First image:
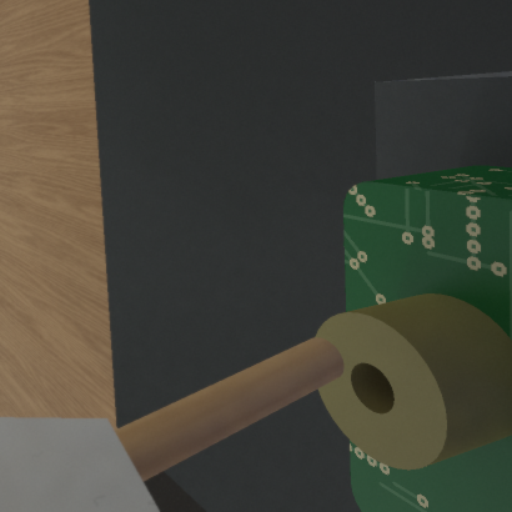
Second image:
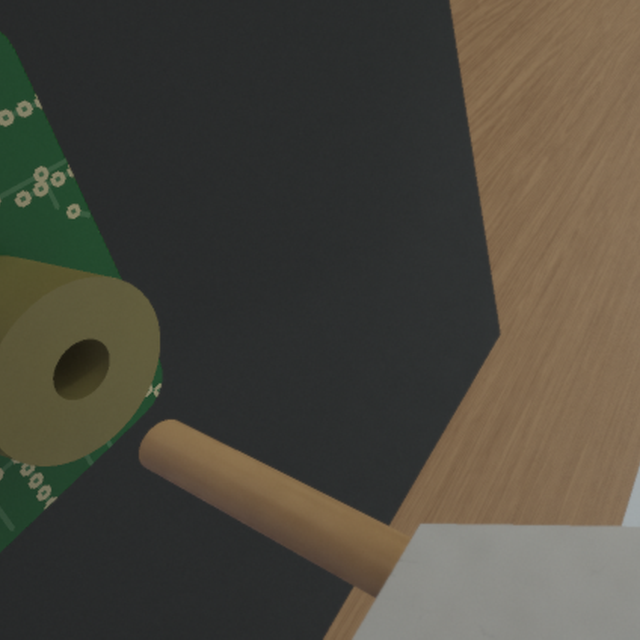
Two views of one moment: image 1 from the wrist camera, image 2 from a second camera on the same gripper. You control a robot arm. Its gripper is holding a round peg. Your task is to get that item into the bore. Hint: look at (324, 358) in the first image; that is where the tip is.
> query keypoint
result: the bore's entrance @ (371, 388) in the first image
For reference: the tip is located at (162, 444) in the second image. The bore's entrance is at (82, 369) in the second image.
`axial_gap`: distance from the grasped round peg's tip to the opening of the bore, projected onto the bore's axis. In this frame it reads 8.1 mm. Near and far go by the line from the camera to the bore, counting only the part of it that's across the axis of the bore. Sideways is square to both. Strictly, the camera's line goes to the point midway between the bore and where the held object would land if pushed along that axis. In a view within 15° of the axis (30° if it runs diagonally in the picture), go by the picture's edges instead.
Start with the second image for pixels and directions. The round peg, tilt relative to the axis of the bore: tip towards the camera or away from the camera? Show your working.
Tip at (162, 444)
20 mm back along its center line: (324, 530)
If it were straight, that would be at (354, 502)
The difference has a component of 16.0 px towards the camera
At about 6.31 px/mm, that's 16.0 / 6.31 = 2.5 mm
Its tail end leans asin(2.5 / 20) = 7° that way, so its tip points away from the camera
Final answer: Away
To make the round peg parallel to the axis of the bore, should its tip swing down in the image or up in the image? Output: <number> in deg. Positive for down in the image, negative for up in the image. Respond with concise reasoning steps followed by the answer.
Tip at (162, 444)
20 mm back along its center line: (324, 530)
If it were straight, that would be at (354, 502)
The difference has a component of 33.5 px down in the image
At about 14.43 px/mm, that's 33.5 / 14.43 = 2.3 mm
Its tail end leans asin(2.3 / 20) = 7° that way, so its tip points up in the image
Final answer: 7
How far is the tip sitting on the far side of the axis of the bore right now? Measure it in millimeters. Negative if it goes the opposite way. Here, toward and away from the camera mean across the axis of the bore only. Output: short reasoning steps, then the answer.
The second image: tip at (162, 444), bore at (82, 369)
The first image: tip at (324, 358), bore at (371, 388)
Let g be the gap along the axis, d the offset away from the second image's camera, and s the offset downward in the second image
s ≈ 4.0 mm
In the second image it looks 8.5 mm out along the axis: 0.67 g + 0.74 d - 0.03 s = 8.5
In the first image it looks -3.9 mm across the axis (down is positive): -1.0 d + 0.07 s = -3.9
Solving: g = 8.2 mm, d = 4.2 mm
Final answer: 4.2
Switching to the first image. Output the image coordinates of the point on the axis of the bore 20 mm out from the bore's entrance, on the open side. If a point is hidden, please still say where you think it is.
(226, 430)
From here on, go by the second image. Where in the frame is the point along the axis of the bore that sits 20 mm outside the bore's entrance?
(263, 418)
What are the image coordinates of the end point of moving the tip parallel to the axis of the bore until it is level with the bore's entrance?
(95, 423)
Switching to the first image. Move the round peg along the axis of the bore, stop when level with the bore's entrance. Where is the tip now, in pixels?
(380, 343)
